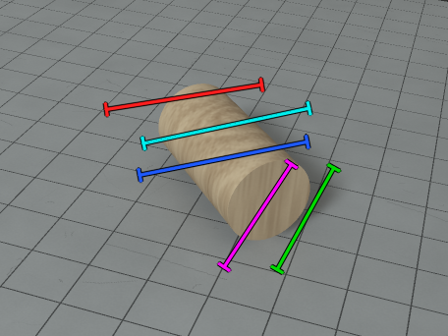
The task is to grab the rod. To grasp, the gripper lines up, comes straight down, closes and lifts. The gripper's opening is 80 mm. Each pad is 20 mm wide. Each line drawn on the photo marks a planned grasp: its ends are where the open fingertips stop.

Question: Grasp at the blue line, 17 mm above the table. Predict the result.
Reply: It's held firmly, and lifts cleanly.
